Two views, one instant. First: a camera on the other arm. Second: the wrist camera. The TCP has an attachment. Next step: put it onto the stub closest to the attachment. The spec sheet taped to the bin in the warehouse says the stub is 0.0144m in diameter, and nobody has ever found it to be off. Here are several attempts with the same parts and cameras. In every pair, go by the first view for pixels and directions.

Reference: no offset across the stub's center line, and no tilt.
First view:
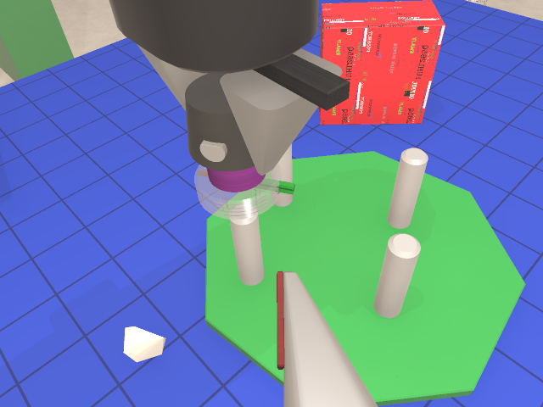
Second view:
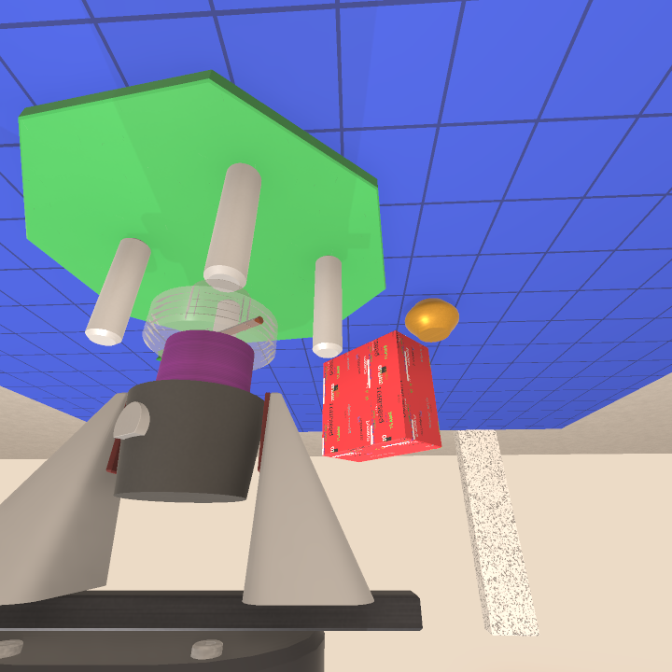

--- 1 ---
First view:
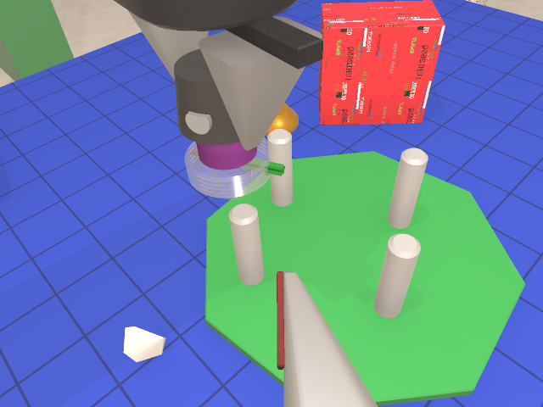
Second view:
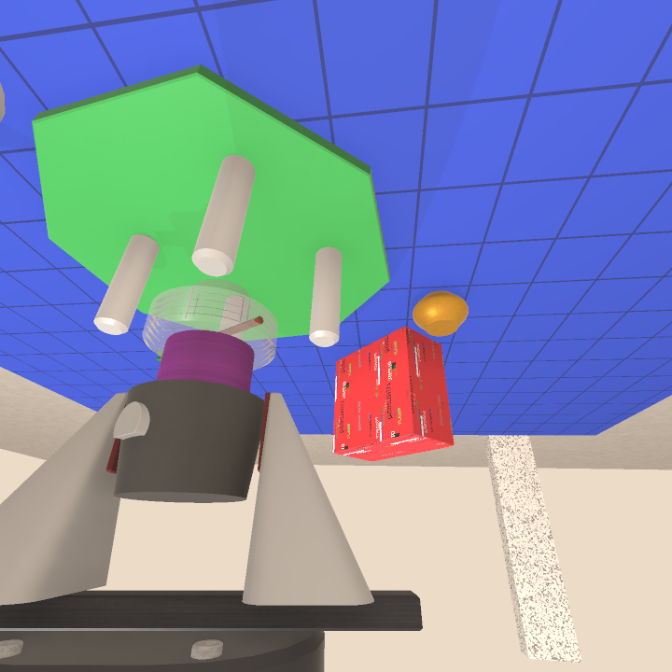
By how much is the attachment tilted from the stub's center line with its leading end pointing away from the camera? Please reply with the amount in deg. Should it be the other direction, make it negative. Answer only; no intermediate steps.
-2
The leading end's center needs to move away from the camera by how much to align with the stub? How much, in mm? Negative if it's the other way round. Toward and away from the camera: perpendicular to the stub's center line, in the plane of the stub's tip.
-5.4
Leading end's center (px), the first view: (233, 186)
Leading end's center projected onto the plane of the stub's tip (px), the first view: (235, 204)

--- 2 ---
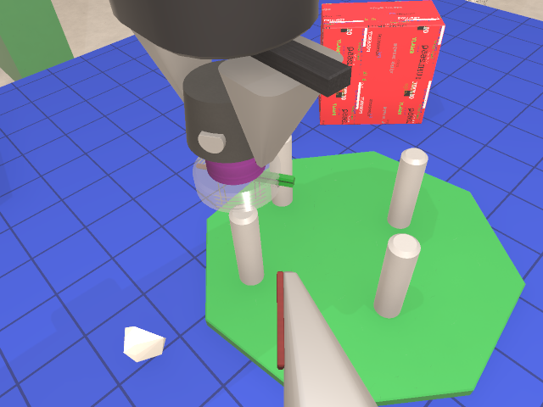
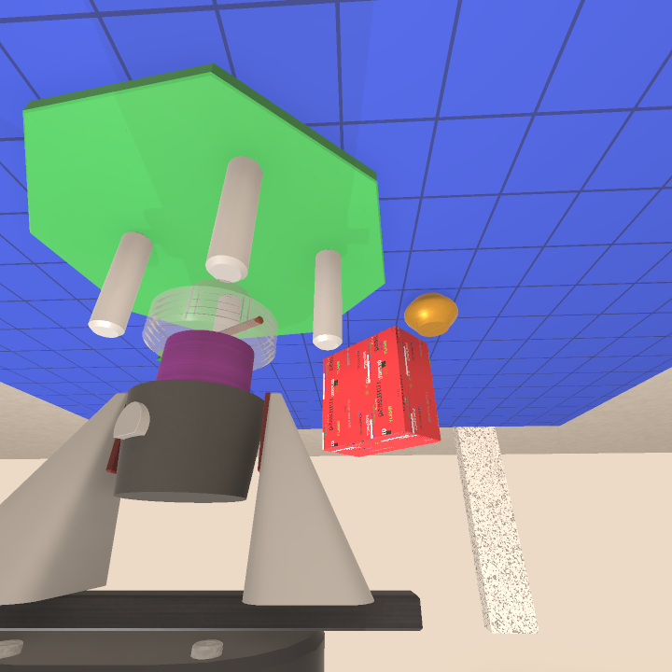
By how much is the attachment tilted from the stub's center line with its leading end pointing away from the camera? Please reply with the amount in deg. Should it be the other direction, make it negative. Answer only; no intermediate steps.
0
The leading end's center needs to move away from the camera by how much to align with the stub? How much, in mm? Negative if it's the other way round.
0.0
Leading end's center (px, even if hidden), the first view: (240, 197)
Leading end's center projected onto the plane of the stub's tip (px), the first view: (242, 211)

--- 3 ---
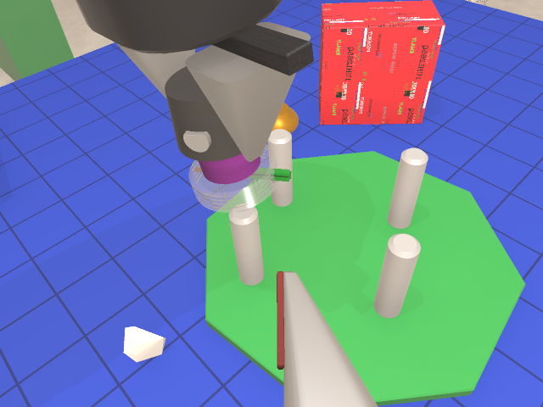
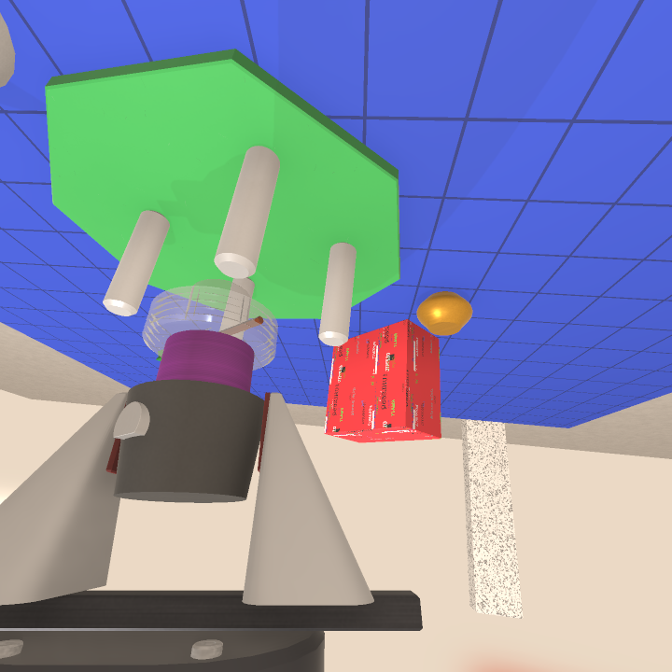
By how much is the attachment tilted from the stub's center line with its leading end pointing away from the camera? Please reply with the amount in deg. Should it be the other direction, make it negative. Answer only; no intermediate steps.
-3
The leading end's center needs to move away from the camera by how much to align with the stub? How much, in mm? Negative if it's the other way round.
1.6
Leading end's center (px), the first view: (241, 197)
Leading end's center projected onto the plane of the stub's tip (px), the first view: (243, 213)

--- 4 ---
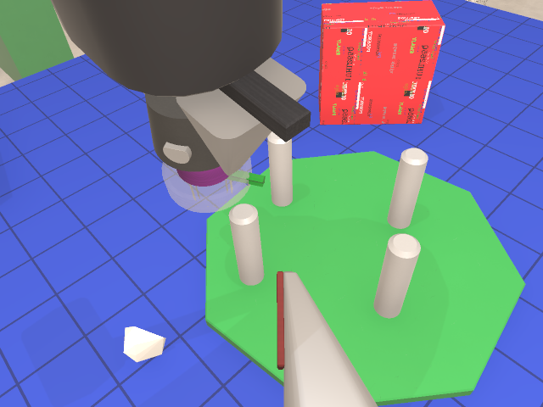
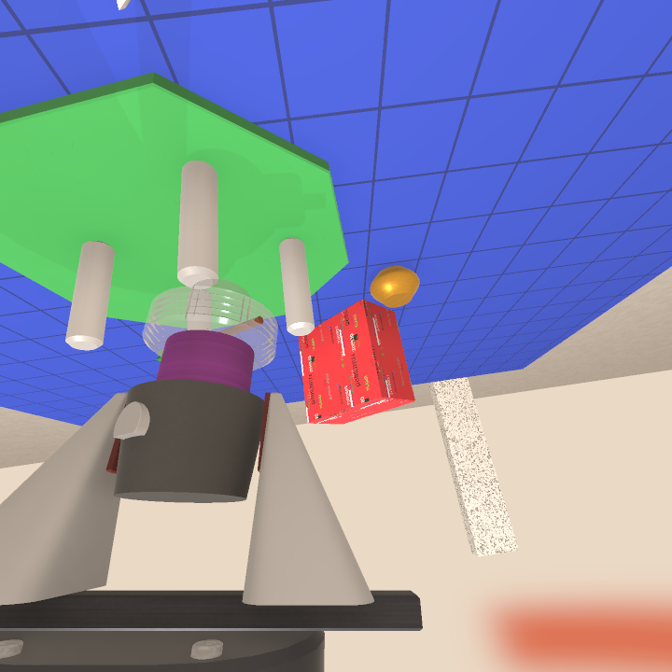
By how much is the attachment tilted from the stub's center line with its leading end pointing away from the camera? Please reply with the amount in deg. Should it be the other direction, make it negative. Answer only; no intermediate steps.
10
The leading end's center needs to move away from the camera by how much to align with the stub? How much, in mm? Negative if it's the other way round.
-5.2
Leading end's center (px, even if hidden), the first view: (212, 190)
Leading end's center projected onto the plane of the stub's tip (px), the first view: (216, 208)

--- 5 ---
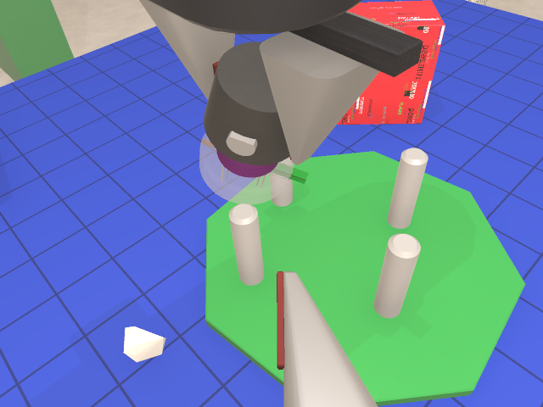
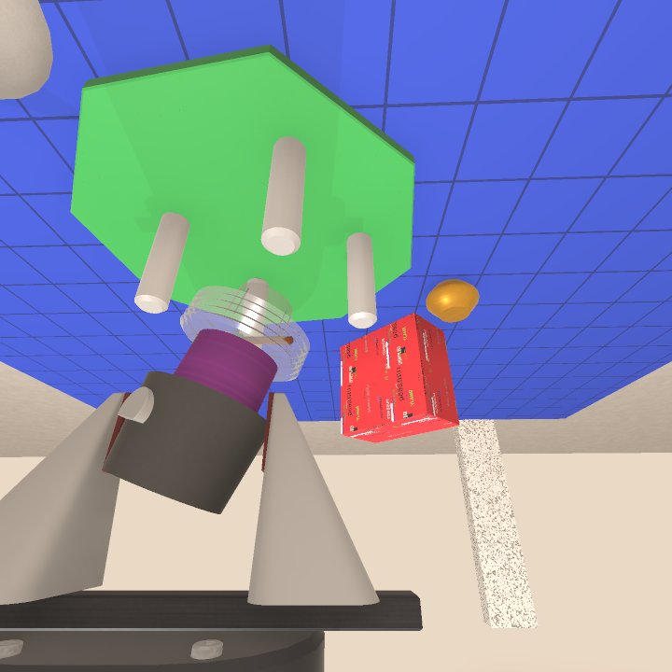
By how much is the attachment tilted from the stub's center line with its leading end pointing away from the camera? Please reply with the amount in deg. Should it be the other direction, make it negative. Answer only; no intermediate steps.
16
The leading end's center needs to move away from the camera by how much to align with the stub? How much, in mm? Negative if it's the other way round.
2.1
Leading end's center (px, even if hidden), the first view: (242, 177)
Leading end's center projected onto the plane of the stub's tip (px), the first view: (247, 213)
